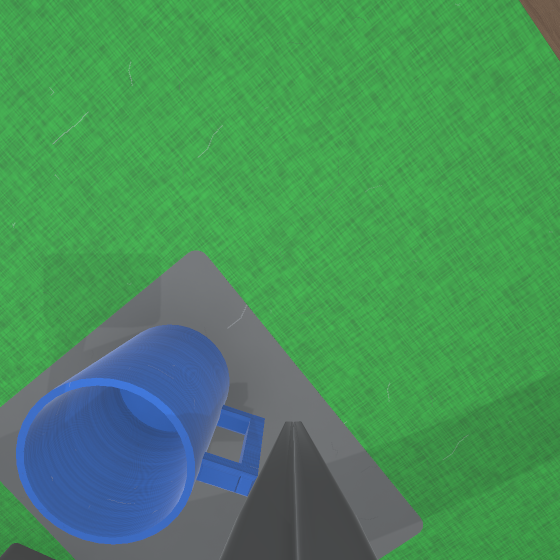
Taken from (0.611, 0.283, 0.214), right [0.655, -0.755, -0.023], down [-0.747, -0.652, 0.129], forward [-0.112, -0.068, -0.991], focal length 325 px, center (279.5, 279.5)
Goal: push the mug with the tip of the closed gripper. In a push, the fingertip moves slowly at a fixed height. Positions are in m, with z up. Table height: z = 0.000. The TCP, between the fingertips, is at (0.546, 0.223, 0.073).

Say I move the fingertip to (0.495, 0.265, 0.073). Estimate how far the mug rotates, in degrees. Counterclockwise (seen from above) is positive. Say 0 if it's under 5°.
0

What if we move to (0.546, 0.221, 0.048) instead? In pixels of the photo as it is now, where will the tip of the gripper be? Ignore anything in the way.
(294, 404)
